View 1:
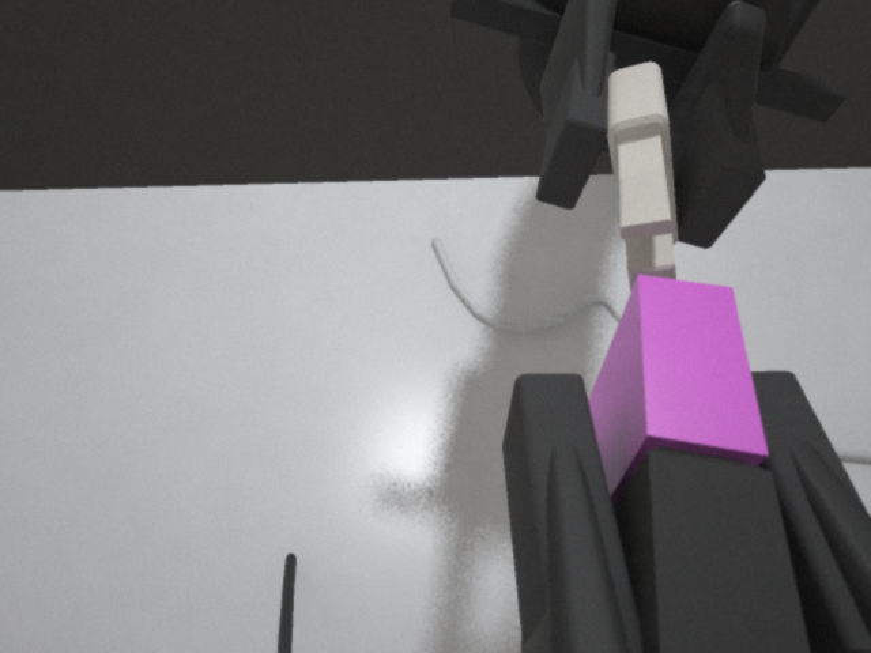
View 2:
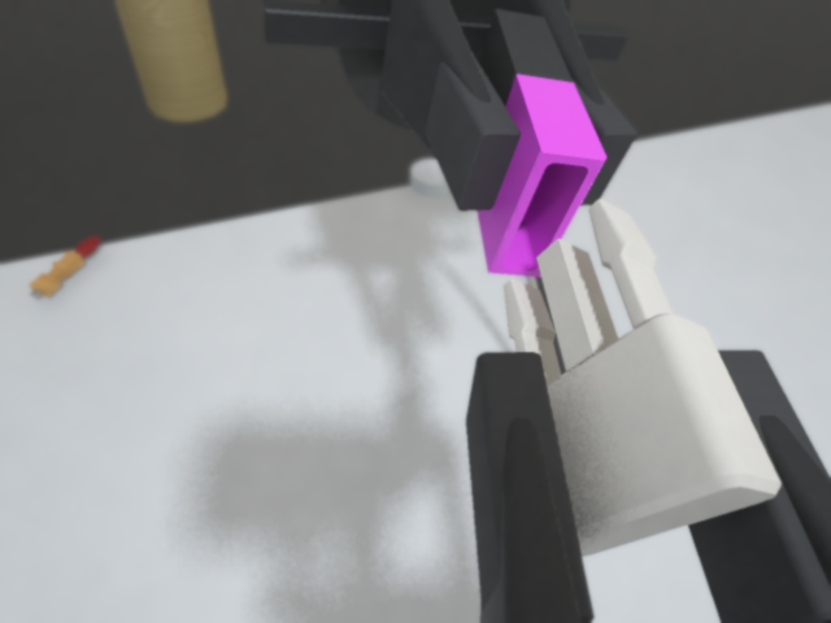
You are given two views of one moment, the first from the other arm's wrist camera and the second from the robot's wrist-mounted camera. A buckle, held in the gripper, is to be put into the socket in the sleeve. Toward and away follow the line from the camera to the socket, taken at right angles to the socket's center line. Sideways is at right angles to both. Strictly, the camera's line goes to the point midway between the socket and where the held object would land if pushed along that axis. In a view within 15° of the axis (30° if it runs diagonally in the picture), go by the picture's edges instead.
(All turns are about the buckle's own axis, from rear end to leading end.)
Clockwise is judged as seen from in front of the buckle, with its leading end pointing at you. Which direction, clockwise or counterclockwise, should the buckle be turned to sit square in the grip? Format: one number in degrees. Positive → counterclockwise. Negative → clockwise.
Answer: -31
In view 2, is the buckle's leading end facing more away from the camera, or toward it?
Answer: away
